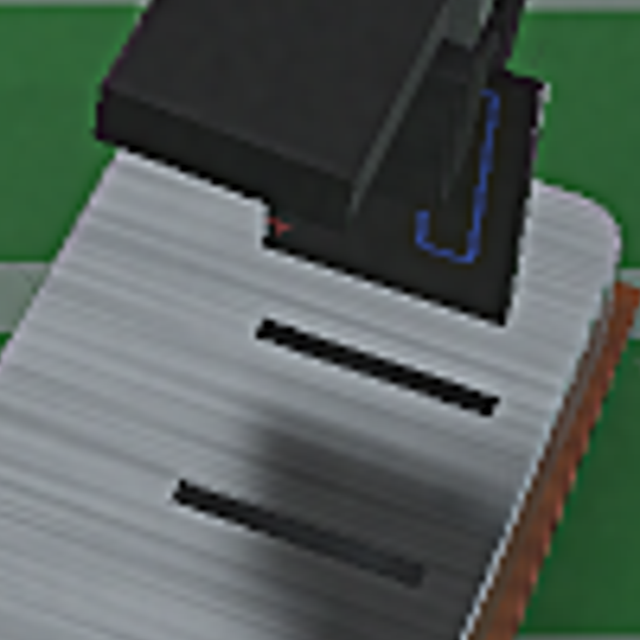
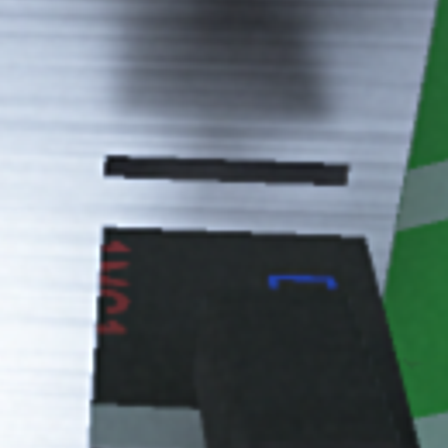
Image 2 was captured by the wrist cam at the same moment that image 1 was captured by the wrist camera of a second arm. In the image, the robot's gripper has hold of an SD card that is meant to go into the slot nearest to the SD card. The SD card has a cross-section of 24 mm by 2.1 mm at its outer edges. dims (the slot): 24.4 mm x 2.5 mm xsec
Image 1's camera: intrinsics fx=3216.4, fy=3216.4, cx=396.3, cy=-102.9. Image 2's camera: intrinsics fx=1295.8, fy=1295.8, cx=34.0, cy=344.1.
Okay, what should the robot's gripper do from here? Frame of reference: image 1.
It's lined up and straight, so push it straight in.
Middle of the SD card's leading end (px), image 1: x=386, y=279
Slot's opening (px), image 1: x=375, y=367
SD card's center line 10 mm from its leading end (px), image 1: x=394, y=211
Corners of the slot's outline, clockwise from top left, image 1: x=263, y=317, x=499, y=398, x=490, y=417, x=253, y=336
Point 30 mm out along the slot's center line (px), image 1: x=400, y=164
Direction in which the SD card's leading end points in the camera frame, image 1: [-0.08, 0.71, 0.70]
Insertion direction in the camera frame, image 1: [-0.08, 0.71, 0.70]
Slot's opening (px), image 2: x=225, y=170
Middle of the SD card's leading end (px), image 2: x=231, y=239
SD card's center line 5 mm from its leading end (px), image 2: x=234, y=268
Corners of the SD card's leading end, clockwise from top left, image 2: x=102, y=224, x=365, y=235, x=362, y=254, x=101, y=244
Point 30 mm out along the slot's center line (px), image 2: x=241, y=342
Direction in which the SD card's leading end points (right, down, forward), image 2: [0.08, -0.58, 0.81]
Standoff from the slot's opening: 13.5 mm
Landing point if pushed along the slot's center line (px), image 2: x=225, y=171
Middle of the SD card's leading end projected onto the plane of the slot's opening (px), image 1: x=375, y=367
